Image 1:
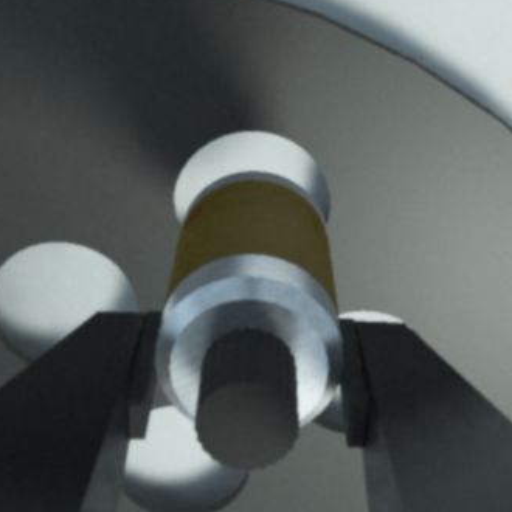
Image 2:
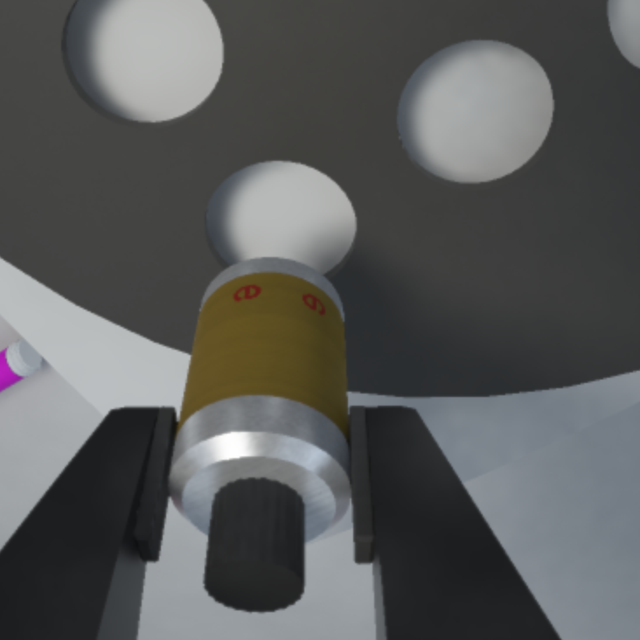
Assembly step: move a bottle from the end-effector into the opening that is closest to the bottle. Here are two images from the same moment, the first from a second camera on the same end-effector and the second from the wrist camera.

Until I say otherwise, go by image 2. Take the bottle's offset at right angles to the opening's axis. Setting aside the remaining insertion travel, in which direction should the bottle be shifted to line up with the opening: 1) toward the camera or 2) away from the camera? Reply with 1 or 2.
1
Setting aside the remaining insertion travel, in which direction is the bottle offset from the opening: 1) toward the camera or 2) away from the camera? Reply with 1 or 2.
2
